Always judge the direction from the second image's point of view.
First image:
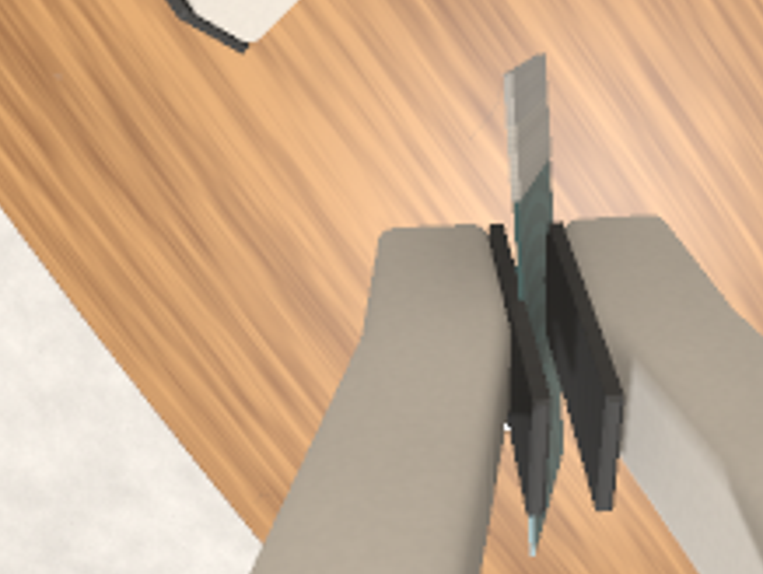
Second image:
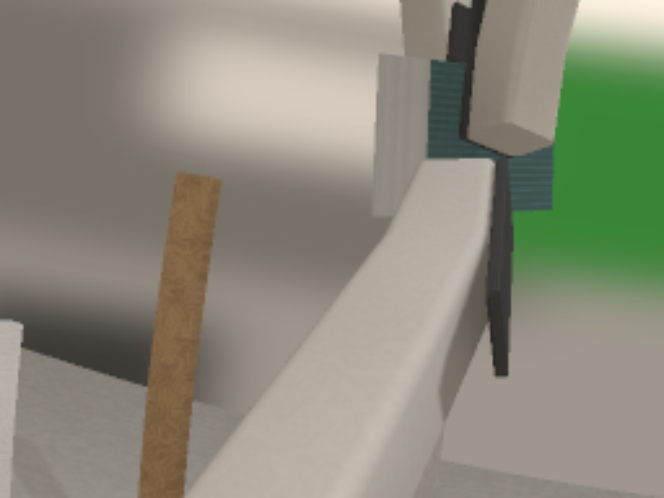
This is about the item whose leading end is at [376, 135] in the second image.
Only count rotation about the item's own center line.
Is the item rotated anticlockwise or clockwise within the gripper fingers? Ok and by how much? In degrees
Clockwise, 15°
